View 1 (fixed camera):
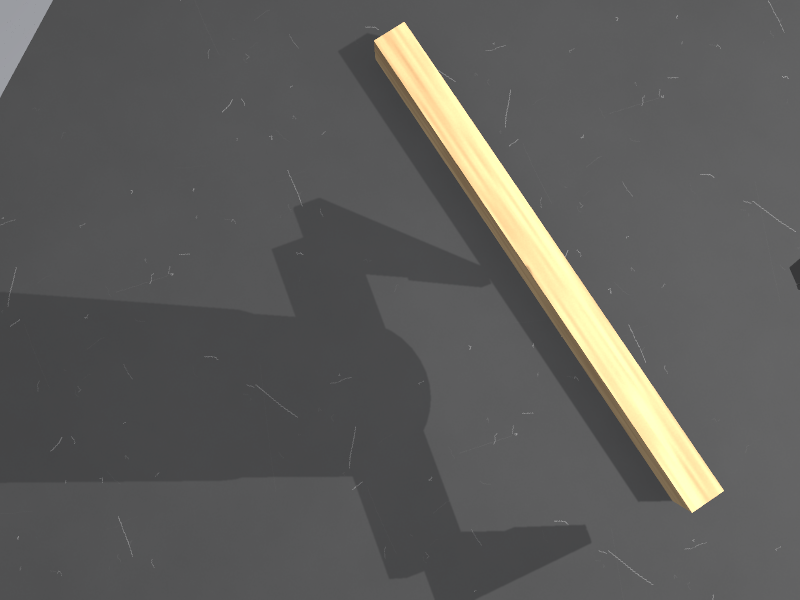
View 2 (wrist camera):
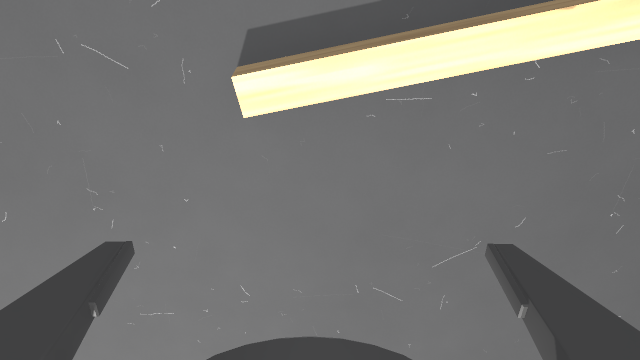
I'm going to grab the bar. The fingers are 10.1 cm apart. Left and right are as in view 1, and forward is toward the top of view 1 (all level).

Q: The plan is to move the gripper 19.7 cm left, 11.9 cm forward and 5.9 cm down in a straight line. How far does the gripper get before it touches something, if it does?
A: All the way
